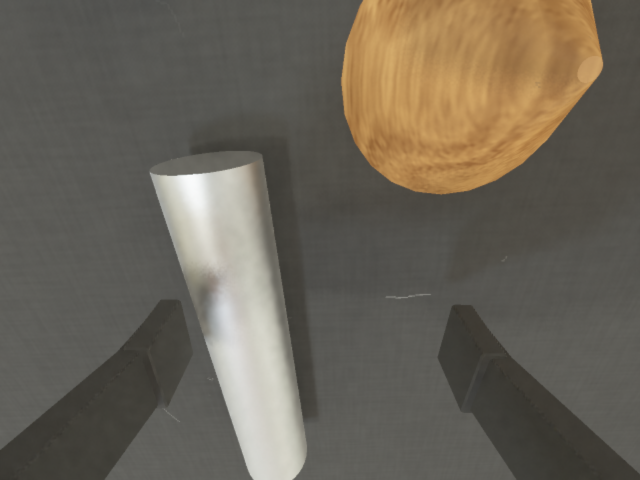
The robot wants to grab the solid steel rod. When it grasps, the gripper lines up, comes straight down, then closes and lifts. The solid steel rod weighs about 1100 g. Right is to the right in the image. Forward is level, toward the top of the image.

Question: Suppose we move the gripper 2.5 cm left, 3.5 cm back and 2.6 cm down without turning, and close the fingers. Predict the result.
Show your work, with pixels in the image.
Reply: Open fingertips: [172, 344] and [359, 347]
Their height above the table: 0.8 cm
Way in: clear.
The fingers overlap it by 2.6 cm from their tips.
Width at the pads: 3.5 cm
Once gripped, the pads press on it about 5° from head-on.
Weight: about 1100 g
Center of mass: [252, 347], 0.9 cm horizontally from the middle of where it's gripped
The pads can hold that.
Answer: It's held firmly, and lifts cleanly.

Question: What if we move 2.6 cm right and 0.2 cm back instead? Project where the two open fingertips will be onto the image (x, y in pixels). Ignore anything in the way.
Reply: [263, 332] and [517, 336]

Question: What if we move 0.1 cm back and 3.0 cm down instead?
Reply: [215, 281] and [418, 285]

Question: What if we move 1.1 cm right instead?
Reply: [217, 328] and [474, 333]

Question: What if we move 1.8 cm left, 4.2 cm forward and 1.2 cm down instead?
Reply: [121, 202] and [400, 208]
